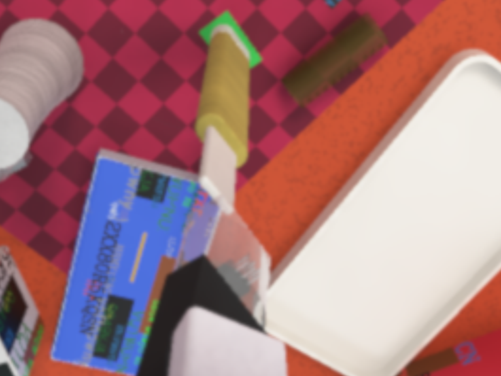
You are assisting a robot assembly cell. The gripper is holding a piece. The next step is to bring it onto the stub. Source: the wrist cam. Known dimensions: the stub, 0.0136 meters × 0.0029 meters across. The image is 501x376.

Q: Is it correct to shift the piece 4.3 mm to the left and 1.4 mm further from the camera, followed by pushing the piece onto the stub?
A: Not yet. Swing the piece's tail end 3° to the right and 4° further from the camera, pivoting on its leading end. Then make that move, and guide it straight on.

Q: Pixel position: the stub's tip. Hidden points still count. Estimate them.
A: (216, 197)

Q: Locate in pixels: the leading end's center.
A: (229, 236)

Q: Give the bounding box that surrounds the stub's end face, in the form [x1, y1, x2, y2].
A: [201, 180, 230, 213]

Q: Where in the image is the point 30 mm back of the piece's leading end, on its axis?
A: (218, 301)

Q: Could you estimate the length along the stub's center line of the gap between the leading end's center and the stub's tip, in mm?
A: 22.2 mm

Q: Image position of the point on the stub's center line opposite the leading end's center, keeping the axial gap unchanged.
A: (211, 239)

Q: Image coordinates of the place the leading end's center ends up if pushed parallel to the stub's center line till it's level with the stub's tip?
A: (232, 194)

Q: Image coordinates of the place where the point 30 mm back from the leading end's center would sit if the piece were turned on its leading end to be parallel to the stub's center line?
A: (225, 310)

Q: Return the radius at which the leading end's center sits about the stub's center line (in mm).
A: 4.6 mm
